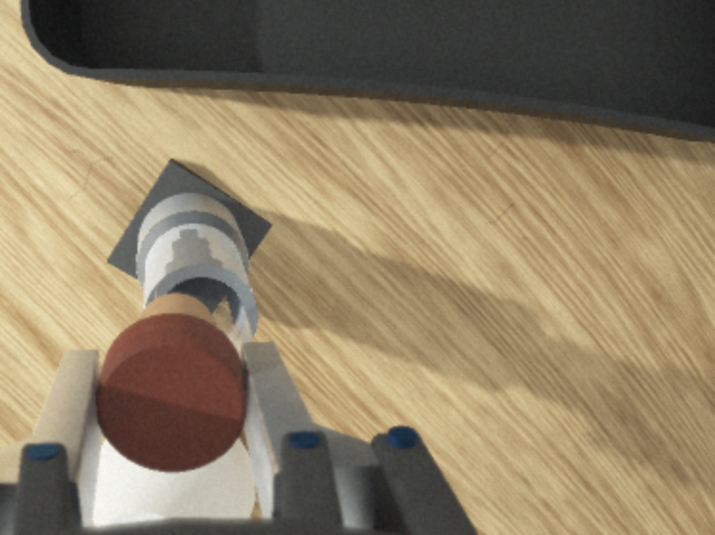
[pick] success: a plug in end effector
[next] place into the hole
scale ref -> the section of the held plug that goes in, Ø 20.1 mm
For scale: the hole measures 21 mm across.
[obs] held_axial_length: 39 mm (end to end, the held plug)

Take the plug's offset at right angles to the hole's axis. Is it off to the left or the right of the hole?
left
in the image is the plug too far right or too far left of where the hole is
too far left
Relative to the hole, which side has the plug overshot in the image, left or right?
Left
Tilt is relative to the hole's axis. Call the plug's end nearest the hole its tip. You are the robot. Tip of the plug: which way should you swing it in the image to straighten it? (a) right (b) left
b
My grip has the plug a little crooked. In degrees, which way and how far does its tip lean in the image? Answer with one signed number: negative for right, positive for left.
-3°
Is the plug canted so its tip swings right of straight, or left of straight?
Right
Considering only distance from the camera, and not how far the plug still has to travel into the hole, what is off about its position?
It is too close to the camera
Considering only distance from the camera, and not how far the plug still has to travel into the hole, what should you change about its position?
Move it farther from the camera
